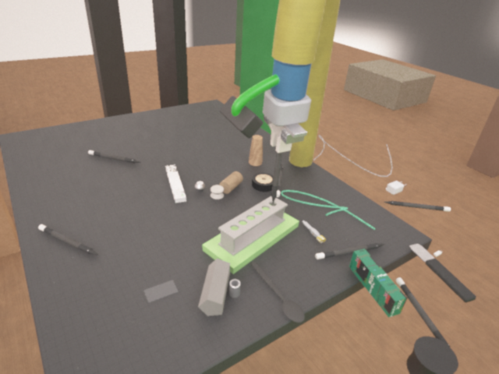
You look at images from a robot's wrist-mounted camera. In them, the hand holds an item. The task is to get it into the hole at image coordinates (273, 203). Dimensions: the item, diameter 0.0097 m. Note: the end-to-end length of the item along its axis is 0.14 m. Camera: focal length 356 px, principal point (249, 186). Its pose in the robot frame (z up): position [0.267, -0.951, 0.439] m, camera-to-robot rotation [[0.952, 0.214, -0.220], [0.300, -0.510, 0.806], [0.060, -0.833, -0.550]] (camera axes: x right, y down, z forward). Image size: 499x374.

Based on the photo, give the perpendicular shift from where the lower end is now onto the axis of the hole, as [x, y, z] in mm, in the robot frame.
[-3.6, 19.9, 0.0]
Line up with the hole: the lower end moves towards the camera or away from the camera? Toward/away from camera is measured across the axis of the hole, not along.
Away
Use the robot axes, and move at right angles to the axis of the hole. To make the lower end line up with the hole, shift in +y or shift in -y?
+y
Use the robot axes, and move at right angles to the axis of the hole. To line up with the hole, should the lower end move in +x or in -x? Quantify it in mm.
4 mm -x
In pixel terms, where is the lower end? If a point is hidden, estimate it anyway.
(272, 203)
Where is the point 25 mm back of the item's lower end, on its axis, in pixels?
(274, 192)
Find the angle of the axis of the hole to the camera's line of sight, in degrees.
54
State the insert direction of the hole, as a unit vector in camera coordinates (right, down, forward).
[-0.06, 0.83, 0.55]
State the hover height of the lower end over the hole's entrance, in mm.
14
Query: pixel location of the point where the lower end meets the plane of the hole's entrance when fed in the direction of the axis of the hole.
(272, 209)
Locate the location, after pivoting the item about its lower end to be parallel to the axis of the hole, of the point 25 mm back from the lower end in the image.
(274, 192)
